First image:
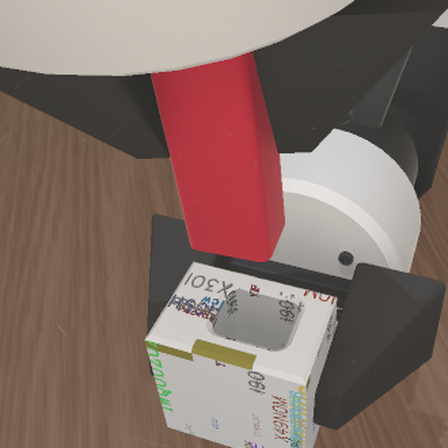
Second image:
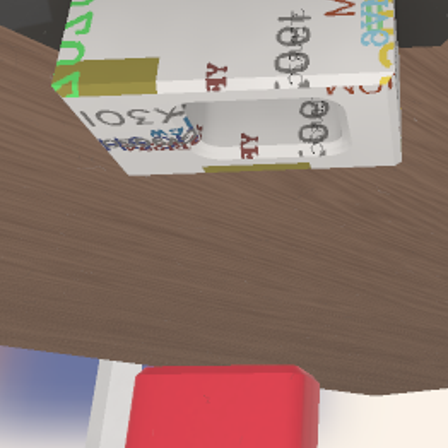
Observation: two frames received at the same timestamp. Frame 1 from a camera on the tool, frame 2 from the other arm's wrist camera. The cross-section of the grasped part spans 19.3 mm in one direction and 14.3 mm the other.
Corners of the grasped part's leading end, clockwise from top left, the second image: (141, 366), (295, 364), (314, 377), (177, 378)
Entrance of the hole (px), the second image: (264, 130)
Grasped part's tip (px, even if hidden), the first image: (238, 235)

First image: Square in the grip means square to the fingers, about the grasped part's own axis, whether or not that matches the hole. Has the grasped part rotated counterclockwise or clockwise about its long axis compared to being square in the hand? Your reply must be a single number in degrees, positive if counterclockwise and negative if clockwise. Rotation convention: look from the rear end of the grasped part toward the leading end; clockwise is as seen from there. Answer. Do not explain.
-14

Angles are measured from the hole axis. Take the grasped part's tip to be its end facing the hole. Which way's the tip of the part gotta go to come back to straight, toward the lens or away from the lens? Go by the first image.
Toward

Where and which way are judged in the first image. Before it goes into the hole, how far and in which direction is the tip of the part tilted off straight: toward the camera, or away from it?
2° away from the camera
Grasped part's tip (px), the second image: (232, 372)
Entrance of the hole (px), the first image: (256, 314)

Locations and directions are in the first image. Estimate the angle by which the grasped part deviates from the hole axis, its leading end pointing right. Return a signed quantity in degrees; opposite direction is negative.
2

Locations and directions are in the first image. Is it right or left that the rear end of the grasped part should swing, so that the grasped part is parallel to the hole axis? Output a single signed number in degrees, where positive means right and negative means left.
2
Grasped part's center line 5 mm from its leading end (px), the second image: (228, 419)

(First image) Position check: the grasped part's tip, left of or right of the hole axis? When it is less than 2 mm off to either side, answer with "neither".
Left

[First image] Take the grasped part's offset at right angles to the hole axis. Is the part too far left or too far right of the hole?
left
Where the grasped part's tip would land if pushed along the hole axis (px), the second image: (251, 136)
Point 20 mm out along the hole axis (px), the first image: (252, 262)
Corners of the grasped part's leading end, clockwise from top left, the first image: (213, 210), (283, 222), (266, 262), (192, 248)
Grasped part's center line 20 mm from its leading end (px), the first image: (228, 170)
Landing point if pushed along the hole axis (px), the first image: (246, 317)

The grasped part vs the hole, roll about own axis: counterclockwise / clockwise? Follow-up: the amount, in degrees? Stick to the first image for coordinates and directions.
2° counterclockwise

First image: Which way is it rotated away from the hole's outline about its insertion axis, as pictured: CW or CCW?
CCW

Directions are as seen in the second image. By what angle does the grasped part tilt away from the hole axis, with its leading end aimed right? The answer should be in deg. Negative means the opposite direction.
1

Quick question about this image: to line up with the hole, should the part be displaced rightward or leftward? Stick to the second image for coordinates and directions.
It should be displaced rightward.

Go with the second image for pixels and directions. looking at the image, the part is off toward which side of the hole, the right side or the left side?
the left side
